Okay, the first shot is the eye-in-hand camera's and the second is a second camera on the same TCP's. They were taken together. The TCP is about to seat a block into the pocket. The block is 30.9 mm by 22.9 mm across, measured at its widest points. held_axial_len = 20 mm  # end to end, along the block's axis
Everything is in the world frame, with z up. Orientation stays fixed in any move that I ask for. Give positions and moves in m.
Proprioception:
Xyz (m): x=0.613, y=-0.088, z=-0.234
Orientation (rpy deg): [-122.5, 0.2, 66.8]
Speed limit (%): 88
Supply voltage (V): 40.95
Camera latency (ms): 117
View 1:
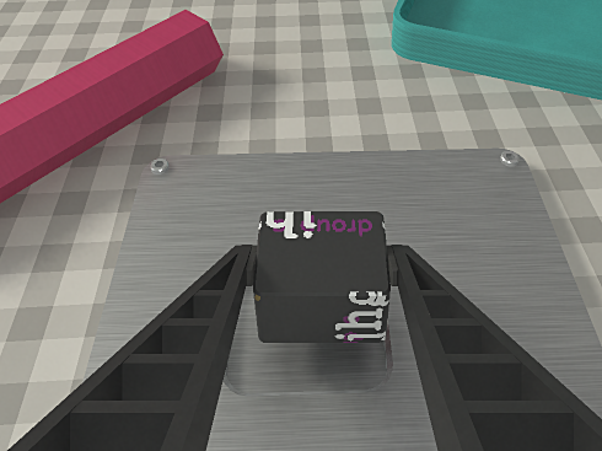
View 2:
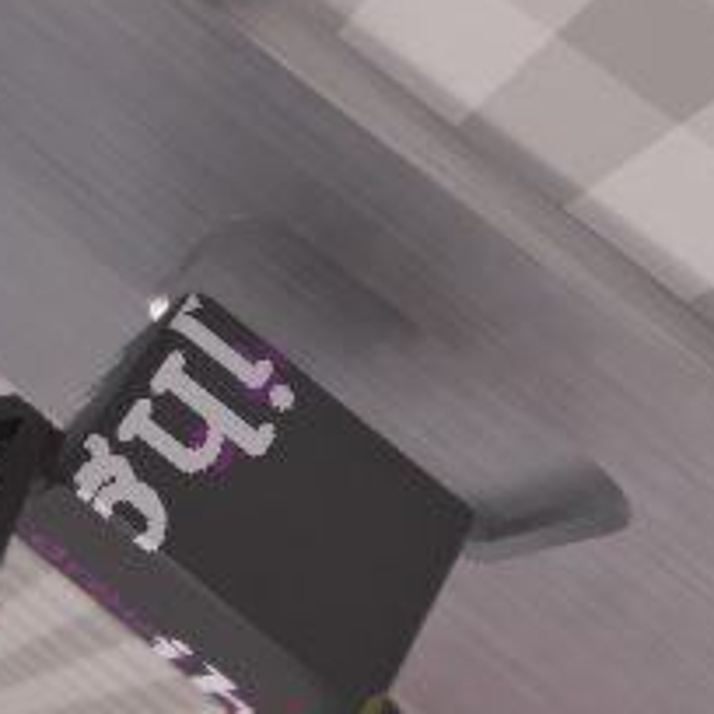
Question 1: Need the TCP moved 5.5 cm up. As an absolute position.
x=0.613, y=-0.088, z=-0.179
